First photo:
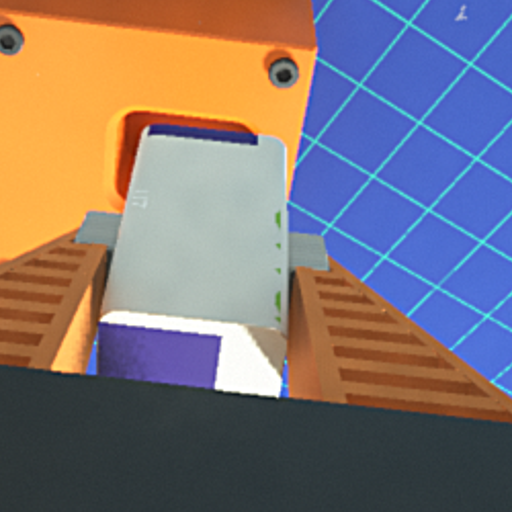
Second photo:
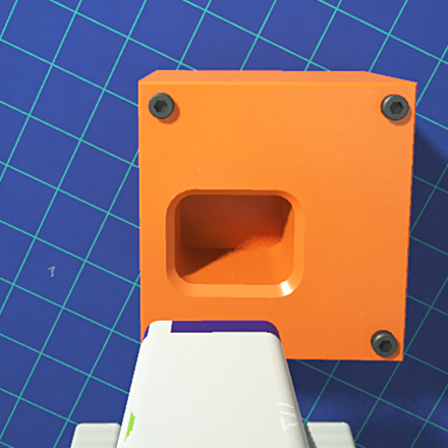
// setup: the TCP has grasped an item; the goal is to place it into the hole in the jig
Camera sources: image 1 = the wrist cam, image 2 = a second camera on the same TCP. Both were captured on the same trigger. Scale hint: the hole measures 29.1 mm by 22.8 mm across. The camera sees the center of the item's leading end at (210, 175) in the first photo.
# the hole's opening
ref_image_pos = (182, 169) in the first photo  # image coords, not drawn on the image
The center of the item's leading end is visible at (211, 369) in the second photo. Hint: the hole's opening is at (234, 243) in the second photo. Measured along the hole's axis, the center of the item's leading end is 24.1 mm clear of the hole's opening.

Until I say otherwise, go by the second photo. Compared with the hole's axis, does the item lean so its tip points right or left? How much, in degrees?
left, 0.6 deg
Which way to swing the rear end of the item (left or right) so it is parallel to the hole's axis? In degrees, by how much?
left, 0.6 deg
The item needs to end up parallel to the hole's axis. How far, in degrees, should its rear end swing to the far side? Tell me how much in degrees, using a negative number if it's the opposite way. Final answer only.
3.1
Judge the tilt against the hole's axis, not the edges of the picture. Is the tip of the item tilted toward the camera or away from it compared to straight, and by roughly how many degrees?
Away from the camera, 3.1°
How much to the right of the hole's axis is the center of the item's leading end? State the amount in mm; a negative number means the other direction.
-6.2
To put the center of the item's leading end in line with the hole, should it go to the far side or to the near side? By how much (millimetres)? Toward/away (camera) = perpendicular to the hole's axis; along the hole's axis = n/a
near side, 13.0 mm
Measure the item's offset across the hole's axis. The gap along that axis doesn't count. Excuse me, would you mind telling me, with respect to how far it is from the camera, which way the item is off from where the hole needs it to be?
Too far from the camera
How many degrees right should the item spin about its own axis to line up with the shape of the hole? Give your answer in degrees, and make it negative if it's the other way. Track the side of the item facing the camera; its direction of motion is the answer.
1.0
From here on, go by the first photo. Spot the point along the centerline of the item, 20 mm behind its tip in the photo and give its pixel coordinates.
(202, 243)
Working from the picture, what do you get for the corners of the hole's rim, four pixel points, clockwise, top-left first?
(116, 111), (259, 128), (244, 222), (111, 206)
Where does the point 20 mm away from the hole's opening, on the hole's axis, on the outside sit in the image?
(175, 221)
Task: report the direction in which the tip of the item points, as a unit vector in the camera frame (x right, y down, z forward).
[0.08, -0.63, 0.77]
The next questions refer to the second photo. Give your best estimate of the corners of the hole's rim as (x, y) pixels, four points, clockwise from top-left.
(173, 197), (297, 198), (294, 290), (174, 288)
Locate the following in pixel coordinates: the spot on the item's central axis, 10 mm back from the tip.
(212, 410)
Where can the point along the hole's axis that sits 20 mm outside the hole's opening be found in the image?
(240, 290)
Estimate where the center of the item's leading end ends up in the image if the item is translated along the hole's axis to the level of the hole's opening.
(211, 296)
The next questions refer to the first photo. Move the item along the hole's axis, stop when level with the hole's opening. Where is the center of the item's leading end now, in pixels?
(216, 114)
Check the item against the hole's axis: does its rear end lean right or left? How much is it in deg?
left, 0.4 deg
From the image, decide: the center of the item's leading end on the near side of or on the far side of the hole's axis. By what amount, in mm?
near side, 13.4 mm
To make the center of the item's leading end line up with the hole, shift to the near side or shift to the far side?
far side
